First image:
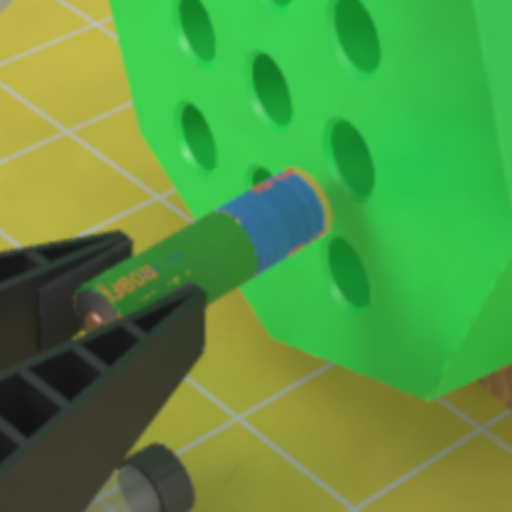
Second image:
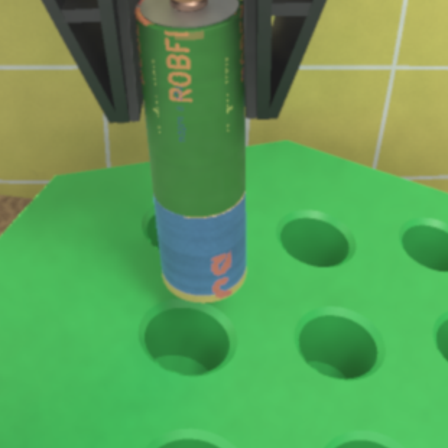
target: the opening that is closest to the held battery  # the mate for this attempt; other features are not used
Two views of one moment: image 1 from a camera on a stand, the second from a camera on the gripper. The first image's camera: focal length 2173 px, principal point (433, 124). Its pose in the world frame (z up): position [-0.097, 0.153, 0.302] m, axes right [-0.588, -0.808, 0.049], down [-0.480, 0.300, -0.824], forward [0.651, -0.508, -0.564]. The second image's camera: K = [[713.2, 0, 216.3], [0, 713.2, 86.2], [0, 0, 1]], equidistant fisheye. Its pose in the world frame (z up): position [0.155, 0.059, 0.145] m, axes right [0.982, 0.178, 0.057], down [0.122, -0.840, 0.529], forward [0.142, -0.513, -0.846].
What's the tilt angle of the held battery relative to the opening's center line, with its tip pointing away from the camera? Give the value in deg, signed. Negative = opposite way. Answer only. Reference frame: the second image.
2
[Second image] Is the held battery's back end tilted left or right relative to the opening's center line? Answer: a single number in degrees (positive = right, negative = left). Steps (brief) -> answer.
Tip at (204, 272)
30 mm back along its center line: (196, 130)
If it were straight, that would be at (236, 131)
The difference has a component of 39.7 px left
At about 6.89 px/mm, that's 39.7 / 6.89 = 5.8 mm
Its back end leans asin(5.8 / 30) = 11° that way, so its tip points right
Answer: -11
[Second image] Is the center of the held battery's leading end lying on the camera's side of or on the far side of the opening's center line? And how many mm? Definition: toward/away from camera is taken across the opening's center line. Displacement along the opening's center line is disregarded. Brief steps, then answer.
The second image: tip at (204, 272), opening at (188, 335)
The first image: tip at (305, 201), opening at (348, 159)
Let g be the gap along the axis, d the offset away from the second image's camera, and s the offset to the right in the second image
s ≈ 0.3 mm
In the second image it looks 11.2 mm out along the axis: 0.63 g + 0.78 d = 11.2
In the first image it looks 10.3 mm out along the axis: 0.88 g + 0.38 d + 0.29 s = 10.3
Solving: g = 8.3 mm, d = 7.7 mm
Answer: 7.7 mm to the far side
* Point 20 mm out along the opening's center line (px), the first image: (257, 194)
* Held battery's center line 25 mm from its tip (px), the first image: (206, 259)
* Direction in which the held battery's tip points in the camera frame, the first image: [0.67, -0.40, 0.63]
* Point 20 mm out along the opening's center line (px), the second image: (206, 255)
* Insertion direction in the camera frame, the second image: [-0.17, 0.84, 0.52]
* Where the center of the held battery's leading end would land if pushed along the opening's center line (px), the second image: (197, 303)
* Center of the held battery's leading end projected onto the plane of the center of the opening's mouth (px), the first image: (341, 187)
